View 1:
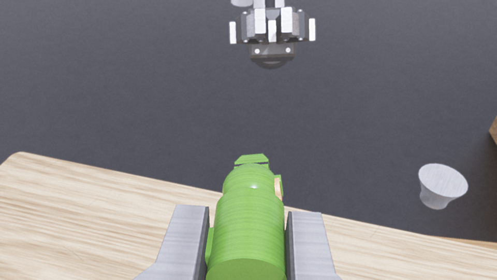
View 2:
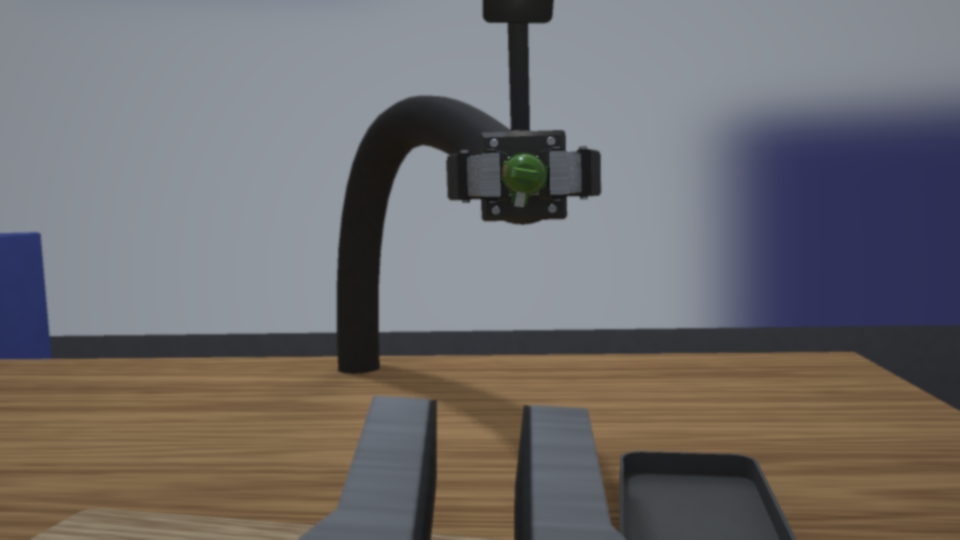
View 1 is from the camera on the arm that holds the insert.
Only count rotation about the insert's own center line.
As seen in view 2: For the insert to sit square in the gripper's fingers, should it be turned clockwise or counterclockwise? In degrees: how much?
counterclockwise, 11 deg

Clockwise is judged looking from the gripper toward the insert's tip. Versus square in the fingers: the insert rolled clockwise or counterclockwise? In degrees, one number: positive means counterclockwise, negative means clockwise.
11

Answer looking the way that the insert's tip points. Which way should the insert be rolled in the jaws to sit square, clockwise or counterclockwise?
clockwise

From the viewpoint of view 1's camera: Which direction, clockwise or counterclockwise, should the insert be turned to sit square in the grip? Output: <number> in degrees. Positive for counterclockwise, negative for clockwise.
-11
